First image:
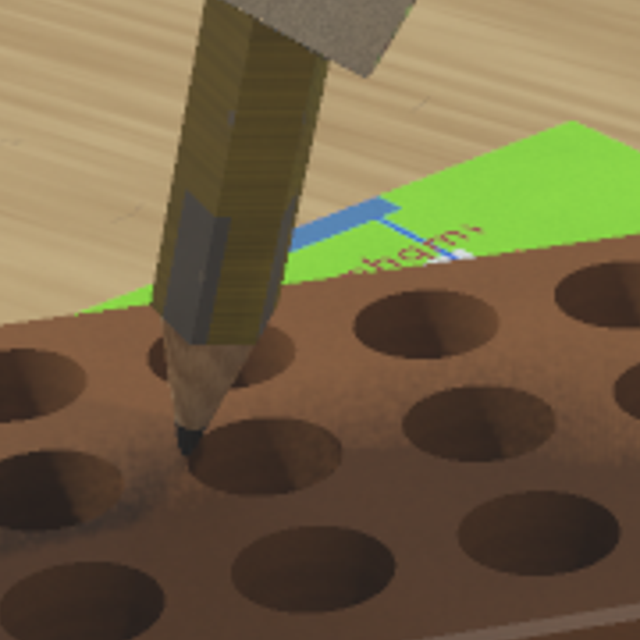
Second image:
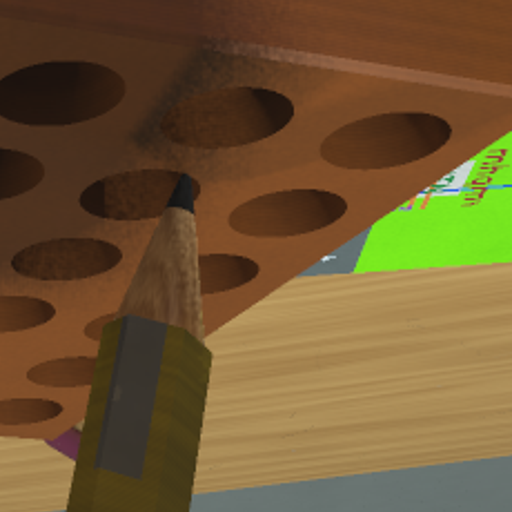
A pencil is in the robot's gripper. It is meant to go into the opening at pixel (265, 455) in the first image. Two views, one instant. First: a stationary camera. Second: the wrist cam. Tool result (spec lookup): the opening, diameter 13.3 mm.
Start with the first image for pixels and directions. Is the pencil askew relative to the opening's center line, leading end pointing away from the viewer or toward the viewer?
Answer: Away

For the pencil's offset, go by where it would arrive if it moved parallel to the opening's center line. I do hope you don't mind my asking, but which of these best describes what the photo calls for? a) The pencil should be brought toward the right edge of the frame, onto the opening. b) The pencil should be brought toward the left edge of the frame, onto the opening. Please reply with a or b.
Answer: a

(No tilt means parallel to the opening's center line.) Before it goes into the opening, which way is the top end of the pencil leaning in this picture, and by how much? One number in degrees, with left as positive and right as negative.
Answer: -11°

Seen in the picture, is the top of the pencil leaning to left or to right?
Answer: right

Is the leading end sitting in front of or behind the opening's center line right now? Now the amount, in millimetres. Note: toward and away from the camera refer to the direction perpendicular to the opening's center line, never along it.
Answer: 1.1 mm behind

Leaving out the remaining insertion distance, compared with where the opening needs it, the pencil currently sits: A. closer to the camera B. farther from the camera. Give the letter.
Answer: B
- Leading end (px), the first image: [185, 451]
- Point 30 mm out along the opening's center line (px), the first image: [246, 136]
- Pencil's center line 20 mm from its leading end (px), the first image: [218, 283]
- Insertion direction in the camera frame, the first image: [0.03, 0.90, 0.44]
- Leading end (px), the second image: [186, 176]
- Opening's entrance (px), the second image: [139, 195]
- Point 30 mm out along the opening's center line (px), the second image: [192, 498]
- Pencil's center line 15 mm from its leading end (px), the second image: [162, 313]
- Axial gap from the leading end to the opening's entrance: 0.3 mm
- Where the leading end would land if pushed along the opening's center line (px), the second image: [185, 173]
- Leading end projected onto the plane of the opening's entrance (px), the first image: [185, 454]

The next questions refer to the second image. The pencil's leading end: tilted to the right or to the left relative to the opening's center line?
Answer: Right

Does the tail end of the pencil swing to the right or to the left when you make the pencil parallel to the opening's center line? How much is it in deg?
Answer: 20 deg right
